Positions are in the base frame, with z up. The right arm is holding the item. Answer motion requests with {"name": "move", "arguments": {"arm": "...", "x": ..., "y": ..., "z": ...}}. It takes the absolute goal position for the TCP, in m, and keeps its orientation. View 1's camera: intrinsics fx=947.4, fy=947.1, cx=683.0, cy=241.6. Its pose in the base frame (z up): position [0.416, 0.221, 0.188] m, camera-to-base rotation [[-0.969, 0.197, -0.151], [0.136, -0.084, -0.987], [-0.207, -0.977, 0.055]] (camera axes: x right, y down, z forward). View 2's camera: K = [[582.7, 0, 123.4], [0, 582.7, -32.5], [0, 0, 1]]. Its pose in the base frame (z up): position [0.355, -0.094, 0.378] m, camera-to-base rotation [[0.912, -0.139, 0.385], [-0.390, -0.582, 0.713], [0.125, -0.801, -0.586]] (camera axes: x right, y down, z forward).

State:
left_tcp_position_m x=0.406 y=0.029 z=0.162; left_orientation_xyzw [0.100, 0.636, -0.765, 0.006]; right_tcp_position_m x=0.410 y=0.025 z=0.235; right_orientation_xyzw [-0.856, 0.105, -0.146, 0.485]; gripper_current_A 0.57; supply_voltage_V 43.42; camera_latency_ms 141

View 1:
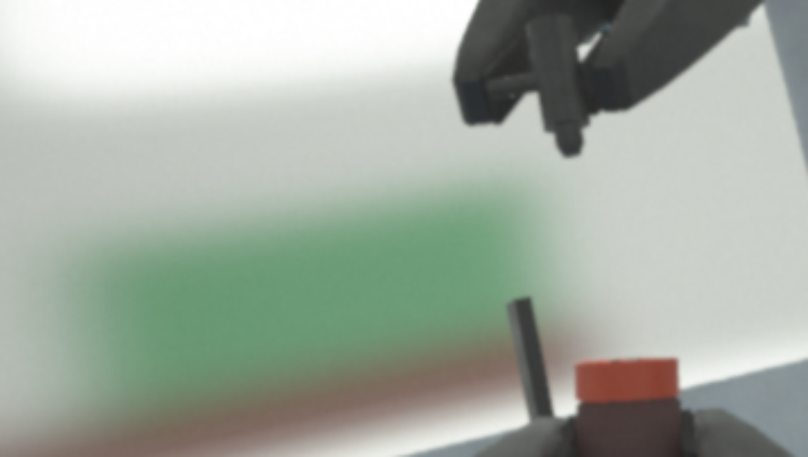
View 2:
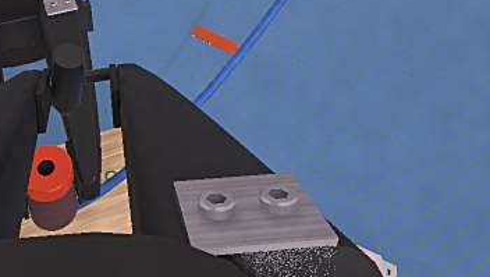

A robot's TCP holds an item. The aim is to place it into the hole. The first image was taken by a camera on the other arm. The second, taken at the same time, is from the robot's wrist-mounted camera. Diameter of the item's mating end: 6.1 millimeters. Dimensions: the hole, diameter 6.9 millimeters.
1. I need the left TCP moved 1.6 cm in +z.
{"name": "move", "arguments": {"arm": "left", "x": 0.406, "y": 0.029, "z": 0.178}}
